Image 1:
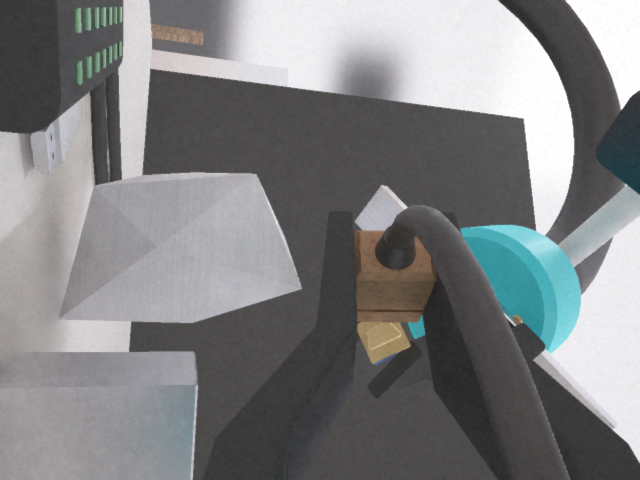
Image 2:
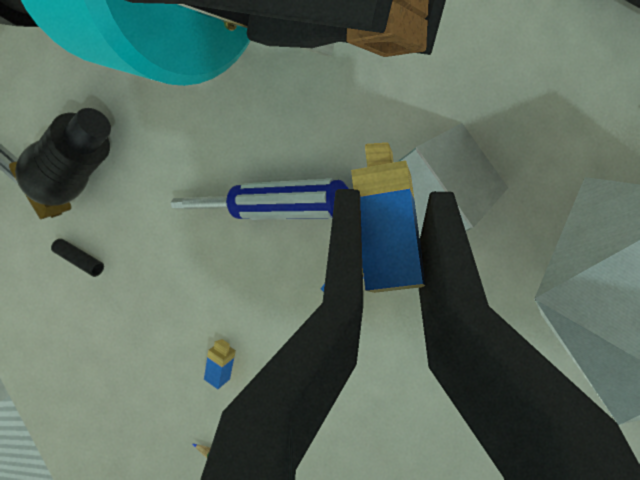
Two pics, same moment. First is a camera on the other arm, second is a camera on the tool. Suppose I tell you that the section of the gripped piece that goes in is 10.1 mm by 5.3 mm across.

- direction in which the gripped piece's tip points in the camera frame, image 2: [-0.10, -0.98, 0.16]
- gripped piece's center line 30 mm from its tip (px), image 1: [384, 340]
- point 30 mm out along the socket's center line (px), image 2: [382, 180]
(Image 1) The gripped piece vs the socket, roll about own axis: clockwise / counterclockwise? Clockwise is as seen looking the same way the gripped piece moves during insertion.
clockwise
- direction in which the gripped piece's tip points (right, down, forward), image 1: [-0.15, -0.26, -0.95]
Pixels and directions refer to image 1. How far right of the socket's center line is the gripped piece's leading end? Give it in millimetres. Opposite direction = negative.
1.7
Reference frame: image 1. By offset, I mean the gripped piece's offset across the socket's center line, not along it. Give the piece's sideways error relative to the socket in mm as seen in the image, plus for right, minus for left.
+1.7 mm
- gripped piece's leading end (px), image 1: [381, 333]
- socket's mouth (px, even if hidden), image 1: [383, 300]
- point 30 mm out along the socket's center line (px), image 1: [373, 341]
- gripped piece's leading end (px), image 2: [379, 148]
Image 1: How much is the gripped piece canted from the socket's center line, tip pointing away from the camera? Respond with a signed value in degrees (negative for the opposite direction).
-17
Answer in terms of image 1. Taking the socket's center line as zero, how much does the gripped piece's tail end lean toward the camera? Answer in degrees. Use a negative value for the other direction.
-17
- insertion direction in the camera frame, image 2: [0.02, -0.99, -0.11]
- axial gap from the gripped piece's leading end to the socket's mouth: 22.7 mm
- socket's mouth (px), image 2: [387, 47]
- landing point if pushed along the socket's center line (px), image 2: [382, 45]
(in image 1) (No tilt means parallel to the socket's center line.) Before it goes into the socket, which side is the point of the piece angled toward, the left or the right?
It's angled toward the left.
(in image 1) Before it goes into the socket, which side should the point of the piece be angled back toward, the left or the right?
It should be angled back toward the right.
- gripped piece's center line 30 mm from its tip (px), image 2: [395, 279]
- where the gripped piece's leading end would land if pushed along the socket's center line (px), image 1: [390, 300]
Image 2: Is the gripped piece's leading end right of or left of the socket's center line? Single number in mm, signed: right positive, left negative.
-1.0
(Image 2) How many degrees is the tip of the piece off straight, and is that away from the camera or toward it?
15°, away from the camera
